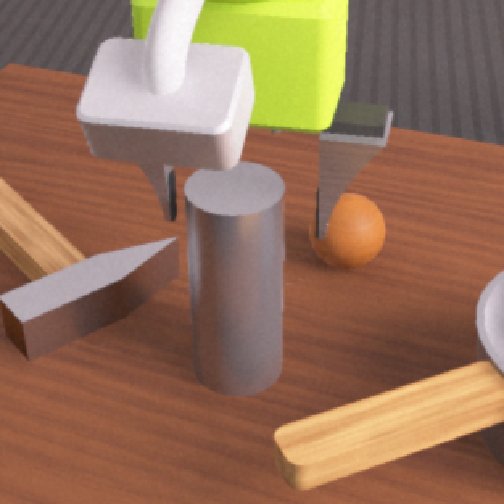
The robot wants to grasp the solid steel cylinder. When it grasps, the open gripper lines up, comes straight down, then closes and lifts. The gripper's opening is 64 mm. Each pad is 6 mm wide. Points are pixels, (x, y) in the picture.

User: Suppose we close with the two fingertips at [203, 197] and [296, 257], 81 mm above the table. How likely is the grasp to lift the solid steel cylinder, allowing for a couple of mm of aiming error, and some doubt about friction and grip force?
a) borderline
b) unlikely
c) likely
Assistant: a
